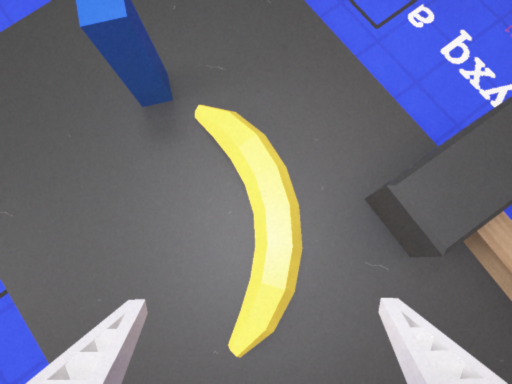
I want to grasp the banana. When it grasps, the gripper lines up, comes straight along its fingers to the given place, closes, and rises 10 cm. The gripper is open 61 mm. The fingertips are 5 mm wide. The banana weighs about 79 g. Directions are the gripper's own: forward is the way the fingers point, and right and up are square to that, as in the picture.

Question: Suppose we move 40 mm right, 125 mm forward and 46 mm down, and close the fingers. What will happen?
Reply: A finger hits the banana on the way in.

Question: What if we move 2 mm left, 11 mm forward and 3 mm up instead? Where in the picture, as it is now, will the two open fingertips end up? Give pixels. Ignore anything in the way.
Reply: (150, 272) and (362, 270)

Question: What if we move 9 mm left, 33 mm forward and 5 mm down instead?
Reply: (150, 253) and (321, 251)
